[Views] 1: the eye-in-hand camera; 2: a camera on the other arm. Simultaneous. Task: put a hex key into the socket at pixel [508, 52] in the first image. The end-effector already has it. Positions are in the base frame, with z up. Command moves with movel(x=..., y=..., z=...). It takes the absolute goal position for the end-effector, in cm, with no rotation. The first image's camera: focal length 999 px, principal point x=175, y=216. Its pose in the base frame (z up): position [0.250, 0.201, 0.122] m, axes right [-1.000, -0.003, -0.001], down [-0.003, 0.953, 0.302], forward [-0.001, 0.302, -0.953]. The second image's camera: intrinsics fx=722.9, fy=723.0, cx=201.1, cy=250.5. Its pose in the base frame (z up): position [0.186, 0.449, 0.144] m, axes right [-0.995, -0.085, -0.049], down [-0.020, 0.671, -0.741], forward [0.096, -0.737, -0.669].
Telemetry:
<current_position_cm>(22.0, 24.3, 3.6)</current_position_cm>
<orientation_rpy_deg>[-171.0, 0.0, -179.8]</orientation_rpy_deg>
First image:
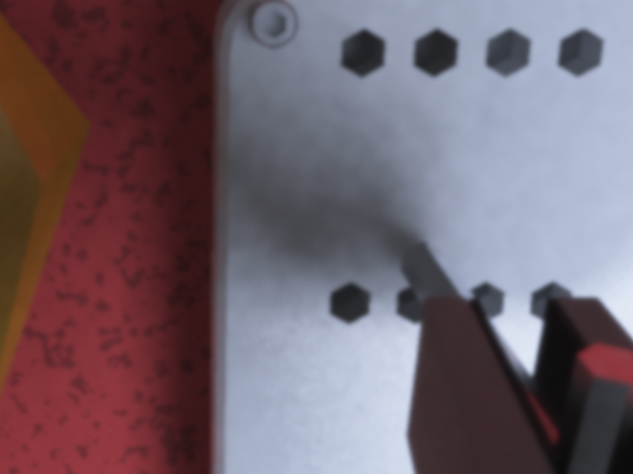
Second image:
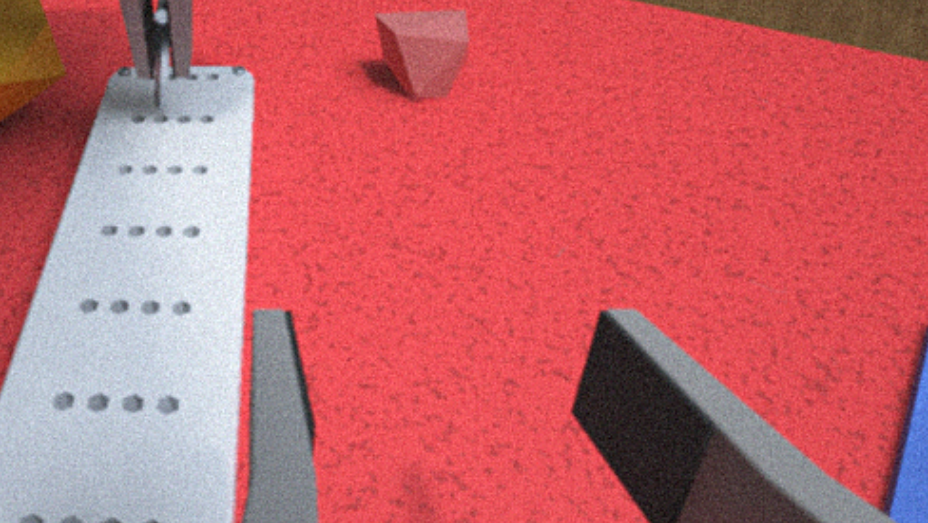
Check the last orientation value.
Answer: [-171.0, 0.0, -179.8]
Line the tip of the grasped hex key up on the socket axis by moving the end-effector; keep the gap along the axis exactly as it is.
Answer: movel(x=21.2, y=22.1, z=3.6)
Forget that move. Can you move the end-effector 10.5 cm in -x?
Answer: movel(x=11.5, y=24.3, z=3.6)
